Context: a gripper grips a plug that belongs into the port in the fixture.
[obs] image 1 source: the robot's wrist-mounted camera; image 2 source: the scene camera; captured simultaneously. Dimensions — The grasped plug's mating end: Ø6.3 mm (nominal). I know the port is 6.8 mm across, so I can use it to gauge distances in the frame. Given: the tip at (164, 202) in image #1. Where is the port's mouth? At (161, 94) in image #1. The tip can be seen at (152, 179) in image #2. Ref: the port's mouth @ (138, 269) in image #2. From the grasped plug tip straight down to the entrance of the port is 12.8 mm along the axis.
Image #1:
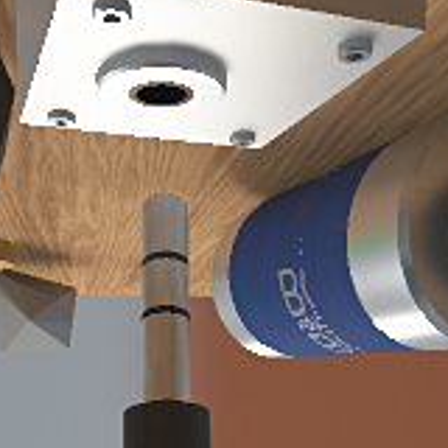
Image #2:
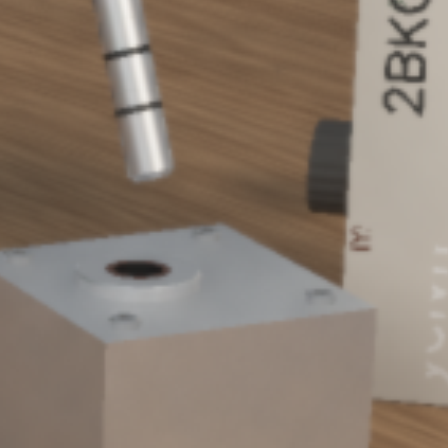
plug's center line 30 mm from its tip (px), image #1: (166, 414)
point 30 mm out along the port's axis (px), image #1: (161, 330)
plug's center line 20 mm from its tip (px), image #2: (122, 30)
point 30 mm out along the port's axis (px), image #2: (145, 50)
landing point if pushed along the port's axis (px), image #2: (149, 271)
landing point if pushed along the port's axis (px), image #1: (164, 99)
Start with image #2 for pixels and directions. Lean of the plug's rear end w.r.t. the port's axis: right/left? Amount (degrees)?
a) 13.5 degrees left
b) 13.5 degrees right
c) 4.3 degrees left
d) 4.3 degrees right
a
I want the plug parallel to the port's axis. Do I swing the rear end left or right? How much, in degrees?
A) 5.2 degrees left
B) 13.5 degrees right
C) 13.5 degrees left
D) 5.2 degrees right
B
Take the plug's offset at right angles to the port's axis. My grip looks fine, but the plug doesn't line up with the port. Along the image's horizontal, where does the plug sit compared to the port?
To the right of it.
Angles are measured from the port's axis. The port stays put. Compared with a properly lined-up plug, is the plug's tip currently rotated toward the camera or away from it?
The tip is rotated 14.5° toward the camera.
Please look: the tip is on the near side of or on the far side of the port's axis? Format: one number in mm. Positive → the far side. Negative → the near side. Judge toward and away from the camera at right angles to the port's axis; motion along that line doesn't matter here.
-0.9
